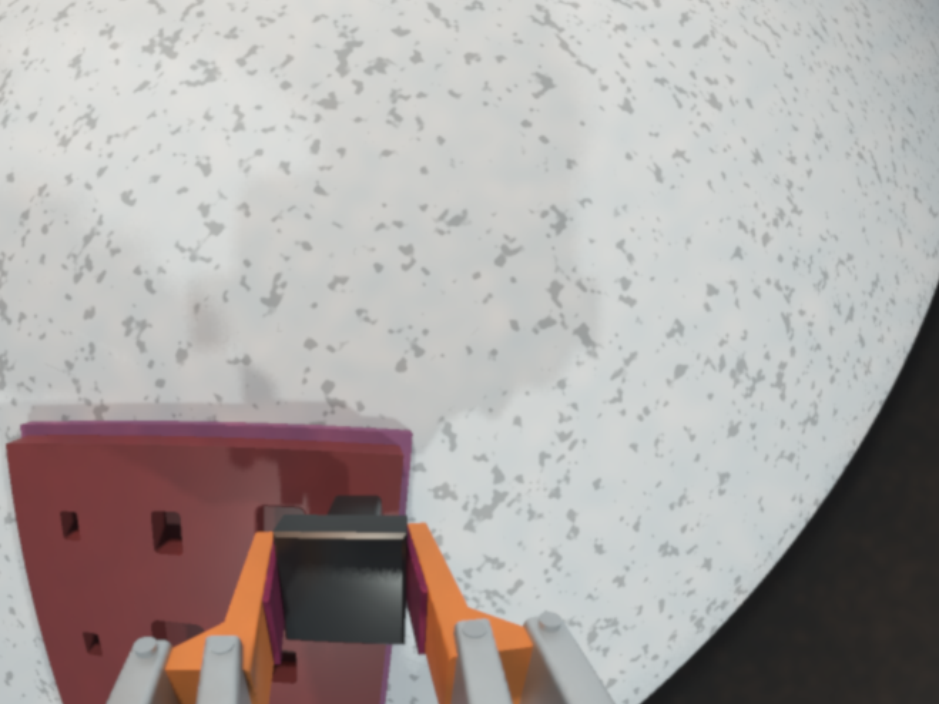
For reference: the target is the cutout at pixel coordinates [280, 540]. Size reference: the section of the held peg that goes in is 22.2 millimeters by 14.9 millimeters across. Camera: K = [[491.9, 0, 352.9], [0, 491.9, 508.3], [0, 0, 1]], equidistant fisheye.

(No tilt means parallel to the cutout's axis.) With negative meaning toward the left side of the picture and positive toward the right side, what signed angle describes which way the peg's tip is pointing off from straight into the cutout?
+6°
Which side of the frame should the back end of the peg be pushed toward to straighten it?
Right
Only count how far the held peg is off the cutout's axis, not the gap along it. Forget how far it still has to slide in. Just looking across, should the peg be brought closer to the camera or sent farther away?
farther away
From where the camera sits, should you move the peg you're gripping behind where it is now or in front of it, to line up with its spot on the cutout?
Behind
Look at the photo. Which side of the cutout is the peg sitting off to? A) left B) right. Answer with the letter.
B
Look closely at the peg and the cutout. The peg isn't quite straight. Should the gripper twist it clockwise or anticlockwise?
clockwise
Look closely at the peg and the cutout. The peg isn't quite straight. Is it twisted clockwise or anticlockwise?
anticlockwise
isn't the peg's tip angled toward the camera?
yes
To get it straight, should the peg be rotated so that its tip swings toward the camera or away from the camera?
Away from the camera
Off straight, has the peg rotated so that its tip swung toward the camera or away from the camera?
Toward the camera
